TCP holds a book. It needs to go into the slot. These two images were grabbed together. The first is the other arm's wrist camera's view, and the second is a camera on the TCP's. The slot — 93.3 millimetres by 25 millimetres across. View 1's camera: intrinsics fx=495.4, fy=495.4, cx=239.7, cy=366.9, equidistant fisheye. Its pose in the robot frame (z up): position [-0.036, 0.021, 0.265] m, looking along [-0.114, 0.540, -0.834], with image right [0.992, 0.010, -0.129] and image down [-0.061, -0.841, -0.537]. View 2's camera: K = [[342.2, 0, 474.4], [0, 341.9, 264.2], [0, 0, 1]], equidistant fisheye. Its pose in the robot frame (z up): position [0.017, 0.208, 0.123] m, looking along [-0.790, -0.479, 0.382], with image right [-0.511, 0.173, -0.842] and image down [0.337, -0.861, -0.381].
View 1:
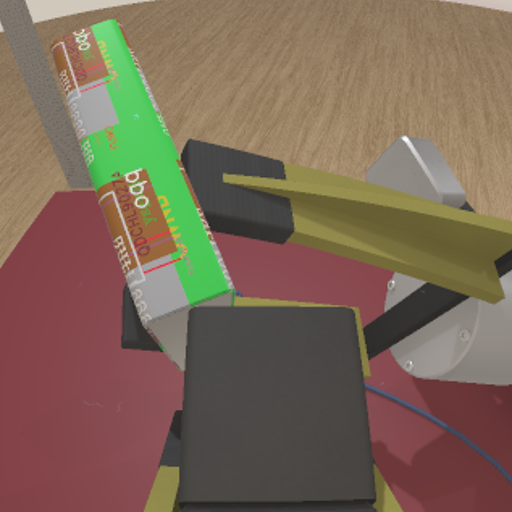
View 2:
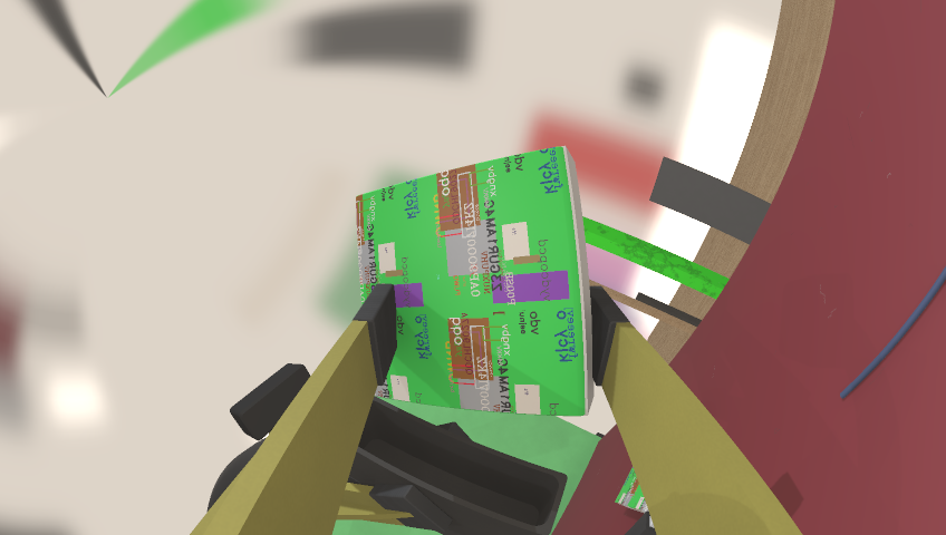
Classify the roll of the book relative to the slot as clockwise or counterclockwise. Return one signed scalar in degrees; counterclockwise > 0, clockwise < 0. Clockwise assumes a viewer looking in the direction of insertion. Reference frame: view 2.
-2

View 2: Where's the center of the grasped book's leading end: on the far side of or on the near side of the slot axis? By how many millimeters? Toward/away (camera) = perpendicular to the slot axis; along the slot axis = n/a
far side, 15.5 mm

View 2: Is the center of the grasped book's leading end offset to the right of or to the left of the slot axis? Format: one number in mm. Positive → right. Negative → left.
+8.5

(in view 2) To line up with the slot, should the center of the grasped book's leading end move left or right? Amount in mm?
left, 8.5 mm

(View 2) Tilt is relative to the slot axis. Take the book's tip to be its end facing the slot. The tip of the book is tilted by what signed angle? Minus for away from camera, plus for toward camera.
+29°

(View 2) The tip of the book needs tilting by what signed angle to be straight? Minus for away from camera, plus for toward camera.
-29°

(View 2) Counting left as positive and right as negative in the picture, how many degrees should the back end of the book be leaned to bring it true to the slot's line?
-12°

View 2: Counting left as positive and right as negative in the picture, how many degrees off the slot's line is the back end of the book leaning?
12°

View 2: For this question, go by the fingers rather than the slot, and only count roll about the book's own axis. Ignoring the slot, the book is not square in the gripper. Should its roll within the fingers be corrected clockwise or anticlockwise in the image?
Anticlockwise

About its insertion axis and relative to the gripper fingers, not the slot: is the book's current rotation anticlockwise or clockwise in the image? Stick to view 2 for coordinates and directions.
clockwise
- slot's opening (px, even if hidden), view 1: (262, 415)
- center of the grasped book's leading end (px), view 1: (199, 342)
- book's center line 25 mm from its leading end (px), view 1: (169, 266)
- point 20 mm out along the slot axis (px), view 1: (260, 349)
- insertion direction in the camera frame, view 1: [0.00, 0.88, -0.47]
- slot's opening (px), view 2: (444, 461)
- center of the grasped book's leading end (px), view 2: (473, 399)
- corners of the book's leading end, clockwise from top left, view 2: (371, 395), (398, 383), (593, 394), (586, 416)
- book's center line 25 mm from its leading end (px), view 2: (468, 337)
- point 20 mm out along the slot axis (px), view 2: (446, 434)
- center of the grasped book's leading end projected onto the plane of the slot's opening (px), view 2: (468, 434)
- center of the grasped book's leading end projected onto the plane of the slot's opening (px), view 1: (196, 419)
